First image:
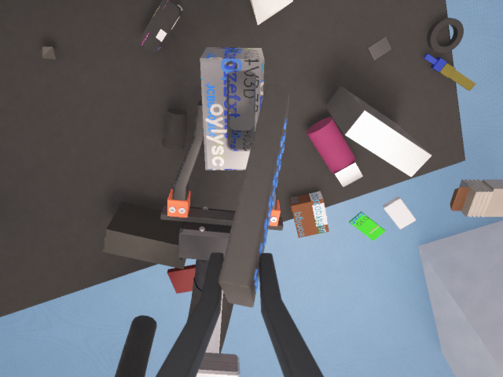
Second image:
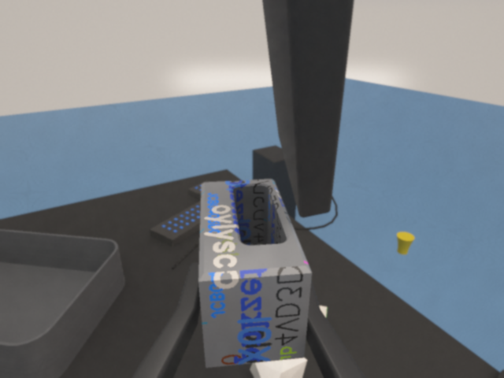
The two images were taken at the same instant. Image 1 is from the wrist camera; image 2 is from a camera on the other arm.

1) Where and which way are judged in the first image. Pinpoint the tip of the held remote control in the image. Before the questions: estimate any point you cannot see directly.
[276, 112]
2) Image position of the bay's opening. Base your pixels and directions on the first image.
[241, 113]
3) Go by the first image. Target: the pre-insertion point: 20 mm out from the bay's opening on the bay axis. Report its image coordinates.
[240, 123]
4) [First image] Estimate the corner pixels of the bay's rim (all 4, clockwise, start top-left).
[226, 71], [256, 72], [254, 150], [227, 149]
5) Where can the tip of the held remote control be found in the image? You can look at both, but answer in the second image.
[302, 169]
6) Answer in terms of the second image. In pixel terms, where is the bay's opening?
[256, 209]
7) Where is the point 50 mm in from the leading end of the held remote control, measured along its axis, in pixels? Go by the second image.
[299, 87]
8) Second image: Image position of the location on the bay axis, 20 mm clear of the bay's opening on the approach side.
[256, 168]
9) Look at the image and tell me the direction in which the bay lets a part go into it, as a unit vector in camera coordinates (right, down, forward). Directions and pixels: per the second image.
[0.00, 0.90, 0.43]
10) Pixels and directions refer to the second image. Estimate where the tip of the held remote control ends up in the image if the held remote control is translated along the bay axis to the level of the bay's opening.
[300, 200]
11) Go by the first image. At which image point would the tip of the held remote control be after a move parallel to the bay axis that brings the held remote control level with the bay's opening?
[274, 104]
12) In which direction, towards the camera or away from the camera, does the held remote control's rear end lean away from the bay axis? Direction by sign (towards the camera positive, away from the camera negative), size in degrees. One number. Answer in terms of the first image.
-31
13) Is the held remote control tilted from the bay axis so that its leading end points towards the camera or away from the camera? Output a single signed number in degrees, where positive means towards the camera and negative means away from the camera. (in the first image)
31
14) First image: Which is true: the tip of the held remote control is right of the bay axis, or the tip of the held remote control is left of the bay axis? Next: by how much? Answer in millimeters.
Right, 22.3 mm
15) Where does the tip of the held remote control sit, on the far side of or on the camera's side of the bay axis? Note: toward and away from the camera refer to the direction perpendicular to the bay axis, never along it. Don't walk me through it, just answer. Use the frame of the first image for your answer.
Camera's side
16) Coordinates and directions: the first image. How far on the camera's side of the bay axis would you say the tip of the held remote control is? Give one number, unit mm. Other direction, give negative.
2.9
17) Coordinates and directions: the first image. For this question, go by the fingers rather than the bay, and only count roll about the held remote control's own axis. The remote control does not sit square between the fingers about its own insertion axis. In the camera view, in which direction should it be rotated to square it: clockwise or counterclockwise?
Clockwise
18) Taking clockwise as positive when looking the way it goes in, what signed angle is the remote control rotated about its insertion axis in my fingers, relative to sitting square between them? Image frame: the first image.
-3°
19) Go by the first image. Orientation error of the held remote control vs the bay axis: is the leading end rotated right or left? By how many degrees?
Right, 16°
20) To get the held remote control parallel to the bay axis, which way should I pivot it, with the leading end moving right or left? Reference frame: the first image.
Left
